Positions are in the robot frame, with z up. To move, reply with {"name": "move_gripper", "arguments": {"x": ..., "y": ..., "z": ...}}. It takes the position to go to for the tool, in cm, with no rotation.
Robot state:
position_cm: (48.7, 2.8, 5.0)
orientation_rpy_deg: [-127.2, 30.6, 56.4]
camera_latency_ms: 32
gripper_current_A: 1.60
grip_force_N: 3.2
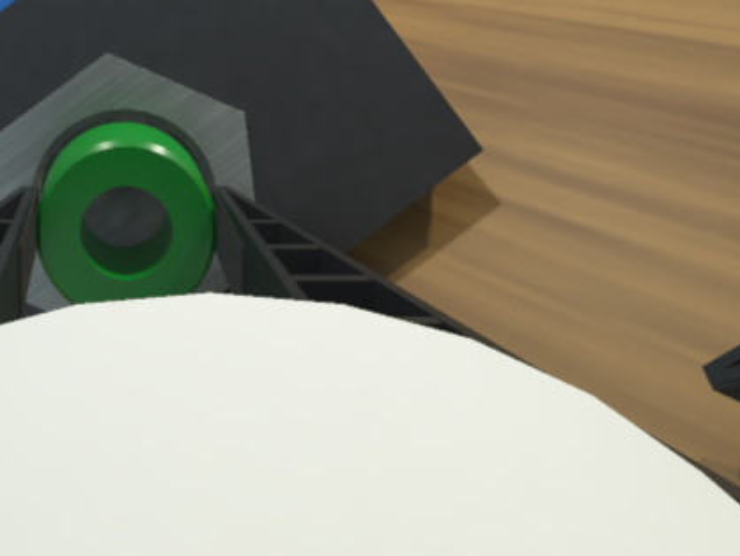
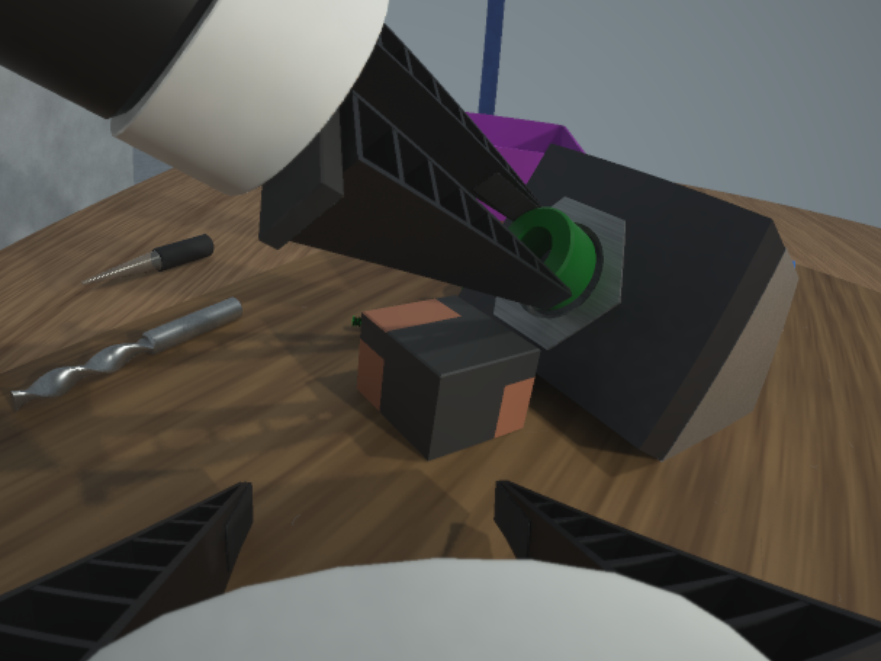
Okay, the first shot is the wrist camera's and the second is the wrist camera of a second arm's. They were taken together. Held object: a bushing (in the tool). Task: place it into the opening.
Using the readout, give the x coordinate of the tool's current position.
48.7
